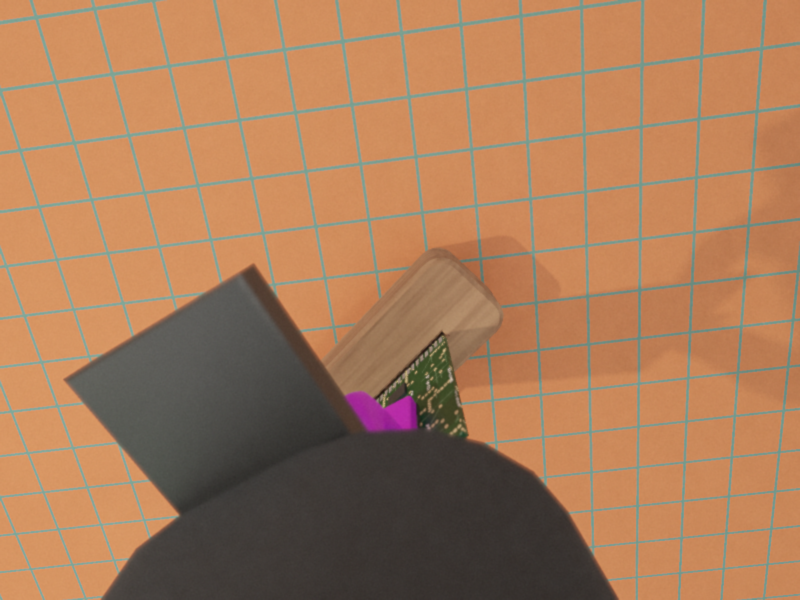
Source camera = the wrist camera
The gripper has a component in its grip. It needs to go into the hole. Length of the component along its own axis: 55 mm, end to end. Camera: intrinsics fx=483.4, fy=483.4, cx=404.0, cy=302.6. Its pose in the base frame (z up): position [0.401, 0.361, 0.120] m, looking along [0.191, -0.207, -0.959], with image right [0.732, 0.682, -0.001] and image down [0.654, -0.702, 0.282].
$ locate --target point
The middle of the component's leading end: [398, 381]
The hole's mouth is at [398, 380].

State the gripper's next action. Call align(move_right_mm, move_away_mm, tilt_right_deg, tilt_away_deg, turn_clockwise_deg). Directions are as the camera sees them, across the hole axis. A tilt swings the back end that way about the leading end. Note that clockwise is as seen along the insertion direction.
align(0.0, 0.0, 0, 0, 0)
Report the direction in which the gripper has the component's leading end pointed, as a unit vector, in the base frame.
[0.00, 0.00, -1.00]
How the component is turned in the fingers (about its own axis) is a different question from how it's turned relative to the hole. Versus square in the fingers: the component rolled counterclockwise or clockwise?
counterclockwise
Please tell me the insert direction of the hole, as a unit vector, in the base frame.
[0.00, 0.00, -1.00]
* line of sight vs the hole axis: 25.4 deg
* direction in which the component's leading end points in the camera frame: [0.00, -0.28, 0.96]
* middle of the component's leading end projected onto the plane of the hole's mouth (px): [398, 379]
